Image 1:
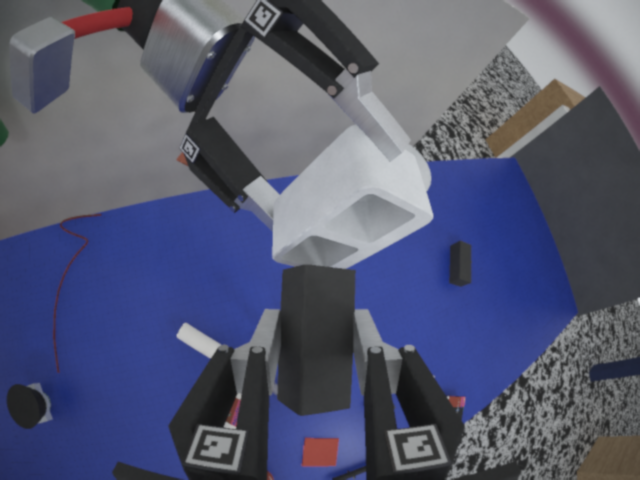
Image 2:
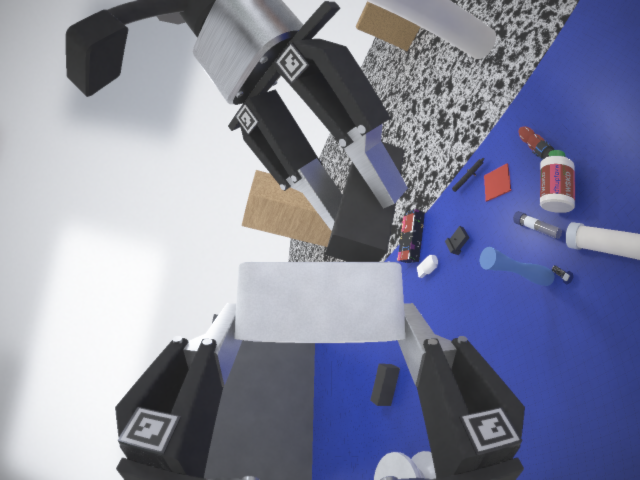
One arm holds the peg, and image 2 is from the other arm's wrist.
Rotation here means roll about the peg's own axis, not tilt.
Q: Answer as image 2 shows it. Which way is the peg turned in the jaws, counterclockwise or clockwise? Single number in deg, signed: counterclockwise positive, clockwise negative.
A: +29.1

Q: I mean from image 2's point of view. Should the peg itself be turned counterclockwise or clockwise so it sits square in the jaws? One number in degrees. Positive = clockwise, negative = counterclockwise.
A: +29.1

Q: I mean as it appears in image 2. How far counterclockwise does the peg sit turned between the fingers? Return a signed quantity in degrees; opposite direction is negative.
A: +29.1

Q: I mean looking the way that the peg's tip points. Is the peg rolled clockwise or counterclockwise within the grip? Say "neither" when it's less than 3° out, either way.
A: Clockwise
